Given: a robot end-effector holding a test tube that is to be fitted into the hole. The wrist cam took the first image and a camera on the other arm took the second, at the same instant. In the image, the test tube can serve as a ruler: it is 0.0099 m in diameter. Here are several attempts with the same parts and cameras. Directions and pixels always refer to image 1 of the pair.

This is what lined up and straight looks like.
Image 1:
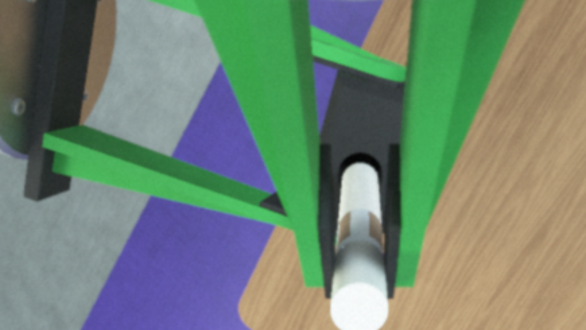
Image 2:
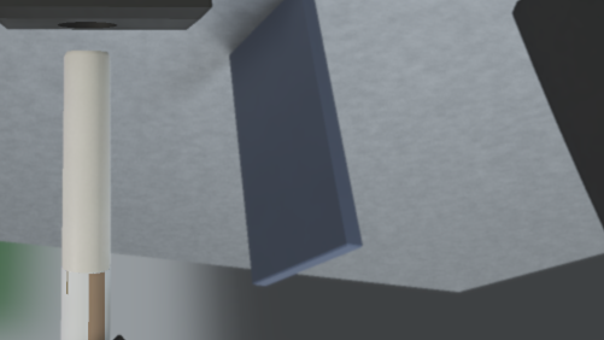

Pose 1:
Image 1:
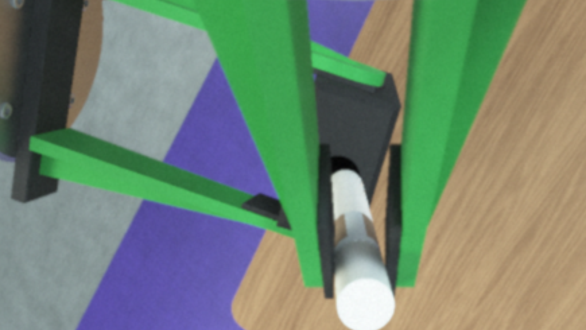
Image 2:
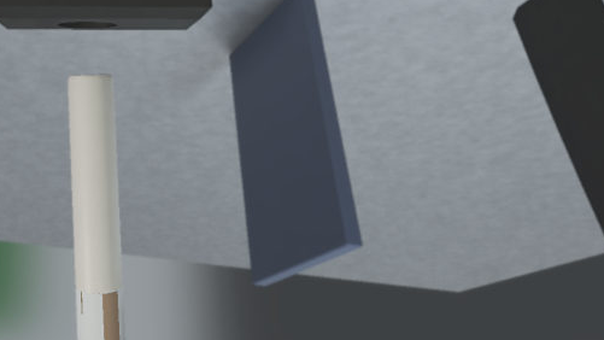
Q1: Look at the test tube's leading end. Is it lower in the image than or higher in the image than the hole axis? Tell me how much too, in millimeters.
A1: 0.0 mm
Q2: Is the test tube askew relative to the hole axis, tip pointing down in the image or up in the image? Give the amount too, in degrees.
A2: Down, 1.7°
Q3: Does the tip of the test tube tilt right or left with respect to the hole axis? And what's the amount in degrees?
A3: Left, 3.5°
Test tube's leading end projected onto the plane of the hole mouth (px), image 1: [345, 177]
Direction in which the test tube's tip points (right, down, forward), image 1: [-0.06, -0.37, 0.93]

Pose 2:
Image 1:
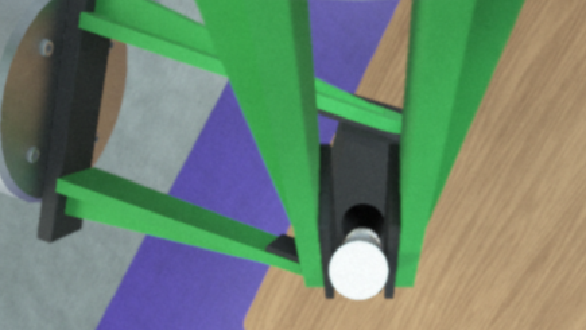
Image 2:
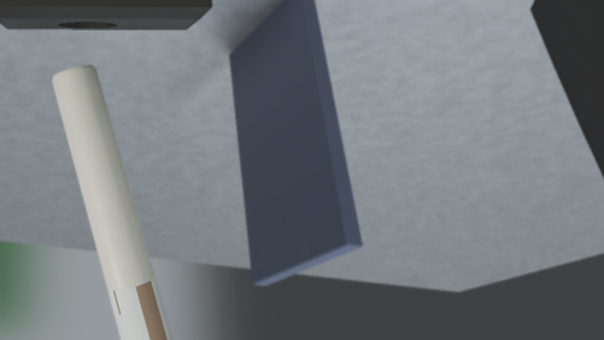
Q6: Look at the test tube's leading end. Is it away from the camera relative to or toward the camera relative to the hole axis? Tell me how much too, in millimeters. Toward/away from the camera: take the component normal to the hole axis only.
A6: Away, 3.1 mm
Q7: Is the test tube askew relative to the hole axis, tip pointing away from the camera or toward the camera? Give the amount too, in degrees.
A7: Away, 16.7°
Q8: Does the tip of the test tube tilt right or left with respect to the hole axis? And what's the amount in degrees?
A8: Right, 0.4°
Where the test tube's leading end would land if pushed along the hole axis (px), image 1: [362, 234]
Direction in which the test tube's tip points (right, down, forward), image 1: [0.01, -0.12, 0.99]
